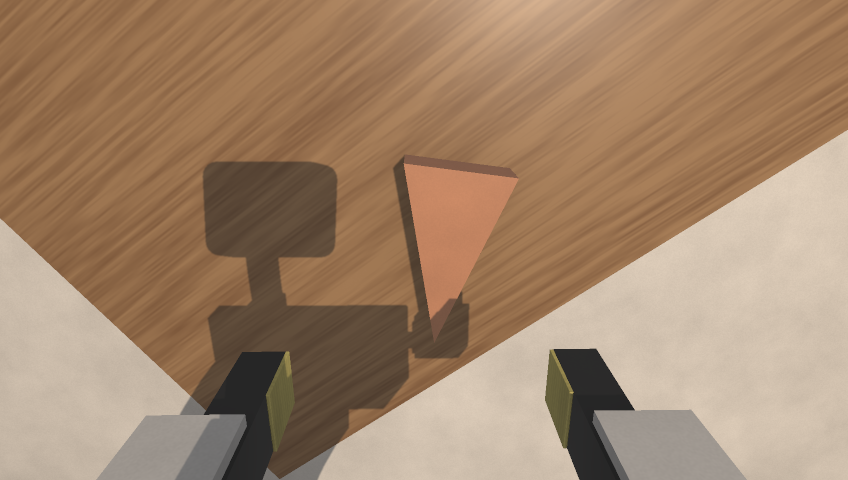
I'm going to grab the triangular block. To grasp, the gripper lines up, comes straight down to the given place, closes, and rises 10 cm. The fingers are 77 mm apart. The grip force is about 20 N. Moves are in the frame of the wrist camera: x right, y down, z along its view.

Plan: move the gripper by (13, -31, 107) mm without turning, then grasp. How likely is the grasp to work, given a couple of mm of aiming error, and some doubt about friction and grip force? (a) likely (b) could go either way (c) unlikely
a
